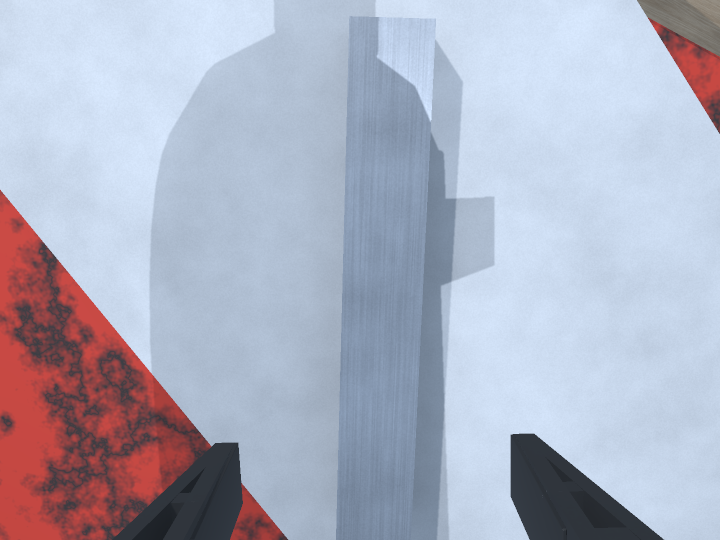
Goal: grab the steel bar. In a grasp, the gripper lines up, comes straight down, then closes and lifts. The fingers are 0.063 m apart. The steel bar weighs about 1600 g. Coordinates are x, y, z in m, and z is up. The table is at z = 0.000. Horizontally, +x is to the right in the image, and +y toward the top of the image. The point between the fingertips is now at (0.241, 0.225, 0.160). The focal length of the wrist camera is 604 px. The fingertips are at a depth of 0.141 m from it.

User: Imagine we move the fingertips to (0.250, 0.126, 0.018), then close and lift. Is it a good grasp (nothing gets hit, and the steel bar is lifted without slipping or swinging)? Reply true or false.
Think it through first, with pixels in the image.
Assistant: Open fingertips: (324, 514) and (452, 510)
Their height above the table: 0.018 m
Way in: clear.
The fingers overlap it by 0.005 m from their tips.
Width at the pads: 0.036 m
Once gripped, the pads press on it head-on.
Weight: about 1600 g
Center of mass: (381, 293), 0.109 m horizontally from the middle of where it's gripped
That's more twist than the pads can resist.
Answer: false

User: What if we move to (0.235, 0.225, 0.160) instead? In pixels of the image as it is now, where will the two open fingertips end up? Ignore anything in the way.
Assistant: (216, 473) and (485, 465)

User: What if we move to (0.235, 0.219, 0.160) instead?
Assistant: (213, 494) and (480, 487)

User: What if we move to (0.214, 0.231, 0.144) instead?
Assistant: (146, 419) and (389, 412)

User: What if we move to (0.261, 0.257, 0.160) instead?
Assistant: (322, 338) and (603, 329)

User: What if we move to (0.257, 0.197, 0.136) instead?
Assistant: (318, 522) and (543, 516)

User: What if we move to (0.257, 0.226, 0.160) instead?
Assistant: (306, 467) and (577, 459)
